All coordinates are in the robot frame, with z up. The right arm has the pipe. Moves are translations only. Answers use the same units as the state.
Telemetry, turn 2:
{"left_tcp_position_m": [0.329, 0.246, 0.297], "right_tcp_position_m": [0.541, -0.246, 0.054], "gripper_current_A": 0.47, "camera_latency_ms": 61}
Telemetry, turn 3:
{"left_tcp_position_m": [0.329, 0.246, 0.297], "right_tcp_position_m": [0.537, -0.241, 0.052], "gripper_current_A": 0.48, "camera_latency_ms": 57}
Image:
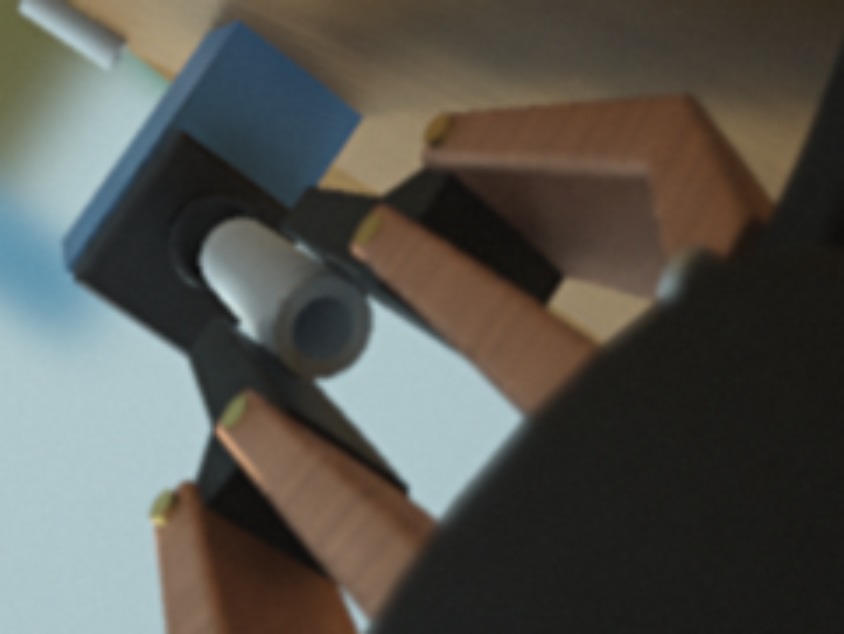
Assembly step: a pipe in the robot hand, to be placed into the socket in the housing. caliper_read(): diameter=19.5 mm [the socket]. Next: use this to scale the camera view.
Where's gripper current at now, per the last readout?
0.48 A

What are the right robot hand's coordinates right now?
[0.537, -0.241, 0.052]
